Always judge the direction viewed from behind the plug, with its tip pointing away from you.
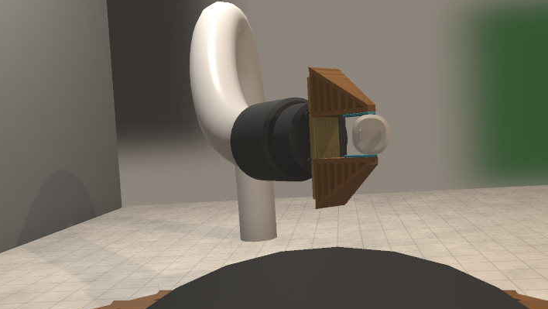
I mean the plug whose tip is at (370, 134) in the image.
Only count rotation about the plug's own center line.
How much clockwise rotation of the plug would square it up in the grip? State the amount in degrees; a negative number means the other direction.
2
